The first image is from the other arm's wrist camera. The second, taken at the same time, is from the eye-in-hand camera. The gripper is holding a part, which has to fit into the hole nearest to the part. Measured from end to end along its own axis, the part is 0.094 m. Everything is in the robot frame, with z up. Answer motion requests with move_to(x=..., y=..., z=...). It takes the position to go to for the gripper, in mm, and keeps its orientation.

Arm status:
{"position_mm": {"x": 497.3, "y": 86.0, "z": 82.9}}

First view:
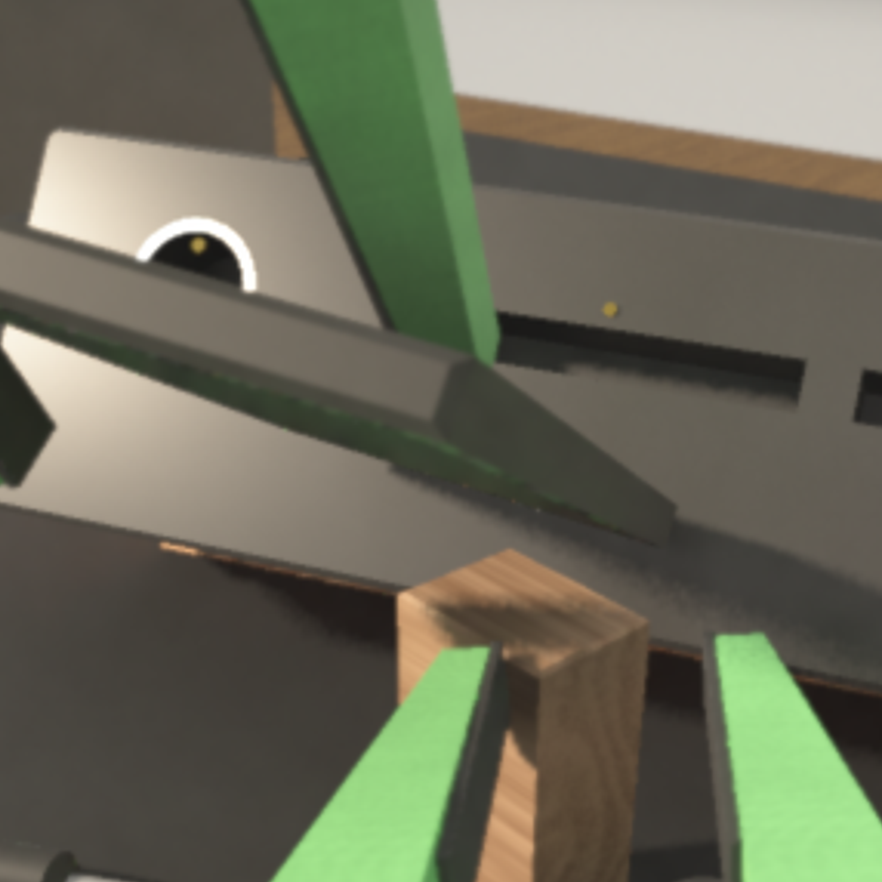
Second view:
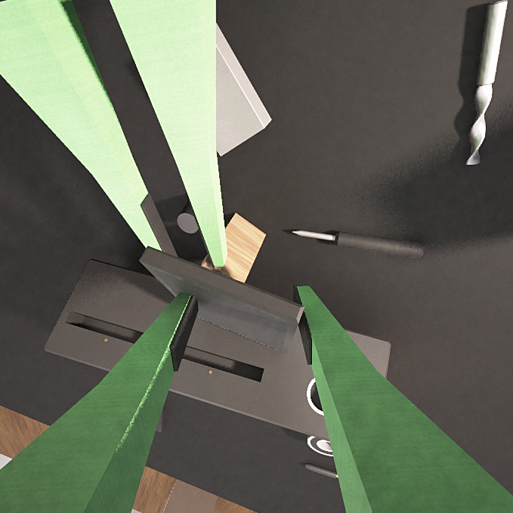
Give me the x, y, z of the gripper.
{"x": 497.3, "y": 86.0, "z": 82.9}
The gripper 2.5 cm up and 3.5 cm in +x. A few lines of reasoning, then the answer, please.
Now at {"x": 497.3, "y": 86.0, "z": 82.9}
Move by {"x": 35.0, "y": 0.0, "z": 25.0}
x: 497.3 + 35.0 = 532.3
y: 86.0 + 0.0 = 86.0
z: 82.9 + 25.0 = 107.9
Final answer: move_to(x=532.3, y=86.0, z=107.9)
